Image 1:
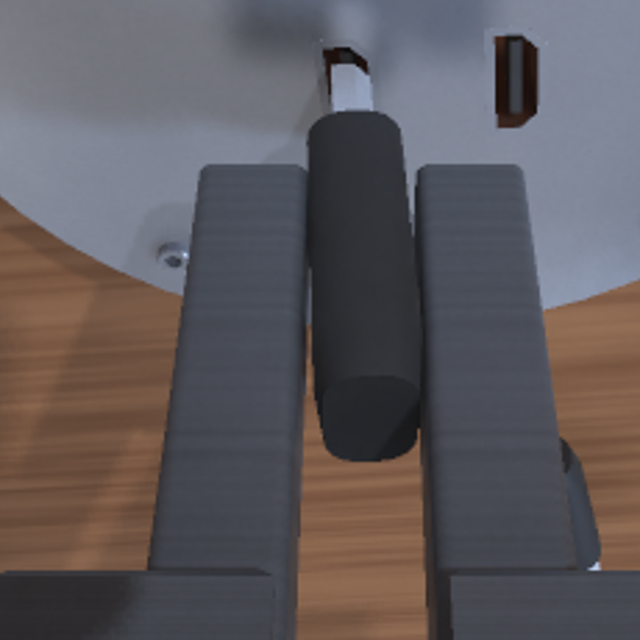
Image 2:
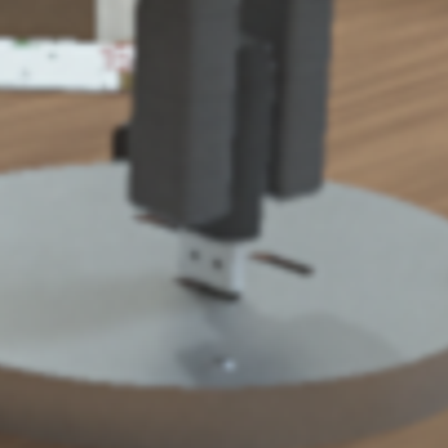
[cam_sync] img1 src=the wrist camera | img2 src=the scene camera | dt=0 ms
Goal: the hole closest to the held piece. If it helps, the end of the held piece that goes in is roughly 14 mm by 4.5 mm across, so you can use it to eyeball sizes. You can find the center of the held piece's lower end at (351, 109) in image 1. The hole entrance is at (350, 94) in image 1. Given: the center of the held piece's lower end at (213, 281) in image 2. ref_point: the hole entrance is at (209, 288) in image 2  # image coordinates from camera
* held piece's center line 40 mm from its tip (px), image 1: (368, 389)
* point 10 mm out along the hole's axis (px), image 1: (349, 153)
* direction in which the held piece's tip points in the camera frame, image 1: [-0.05, -0.69, 0.72]
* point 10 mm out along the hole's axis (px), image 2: (212, 234)
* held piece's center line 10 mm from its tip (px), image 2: (217, 226)
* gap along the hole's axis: 1.6 mm
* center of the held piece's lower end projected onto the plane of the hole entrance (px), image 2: (213, 290)
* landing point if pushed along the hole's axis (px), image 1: (351, 100)

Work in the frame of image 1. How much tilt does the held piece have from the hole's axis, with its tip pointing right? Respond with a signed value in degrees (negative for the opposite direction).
-3

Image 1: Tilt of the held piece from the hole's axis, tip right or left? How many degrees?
left, 3 deg
